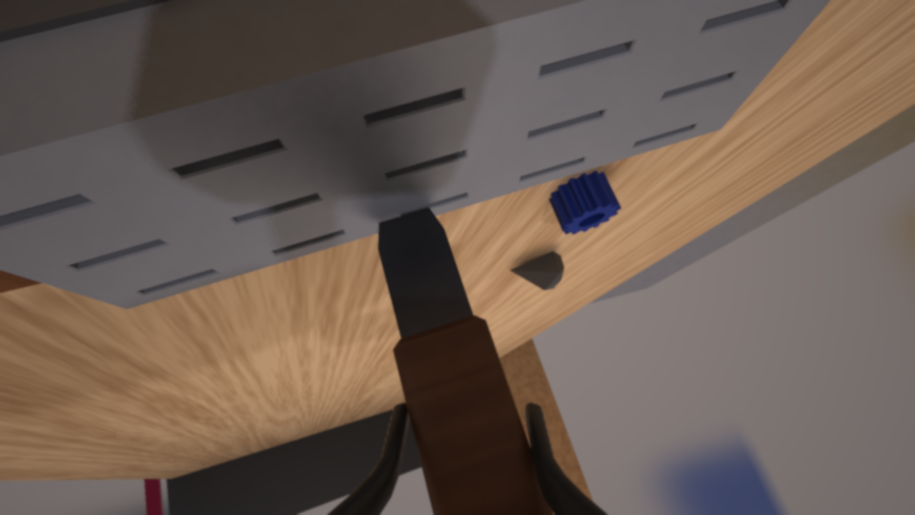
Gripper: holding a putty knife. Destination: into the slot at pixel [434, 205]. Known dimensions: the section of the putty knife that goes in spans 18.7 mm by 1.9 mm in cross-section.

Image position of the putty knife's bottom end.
(404, 216)

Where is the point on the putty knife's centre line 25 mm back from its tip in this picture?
(428, 296)

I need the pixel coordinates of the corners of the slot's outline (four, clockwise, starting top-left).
(399, 213), (467, 192), (467, 197), (401, 217)

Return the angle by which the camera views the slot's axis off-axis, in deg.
63.6

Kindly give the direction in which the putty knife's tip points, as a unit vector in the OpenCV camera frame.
[-0.30, -0.86, 0.42]

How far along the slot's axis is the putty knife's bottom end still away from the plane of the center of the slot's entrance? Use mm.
1 mm

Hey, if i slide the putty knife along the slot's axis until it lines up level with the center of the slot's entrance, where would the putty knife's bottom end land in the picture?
(404, 213)

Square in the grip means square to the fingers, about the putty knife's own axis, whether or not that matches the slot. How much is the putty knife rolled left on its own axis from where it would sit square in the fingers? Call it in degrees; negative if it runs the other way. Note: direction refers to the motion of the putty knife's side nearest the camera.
2.8

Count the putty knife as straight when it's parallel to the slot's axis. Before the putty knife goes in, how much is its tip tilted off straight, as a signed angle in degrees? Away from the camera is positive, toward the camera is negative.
+5.4°

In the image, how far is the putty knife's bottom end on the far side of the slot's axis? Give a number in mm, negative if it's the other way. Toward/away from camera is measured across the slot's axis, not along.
0

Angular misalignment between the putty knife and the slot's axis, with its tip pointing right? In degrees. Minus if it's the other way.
0.2
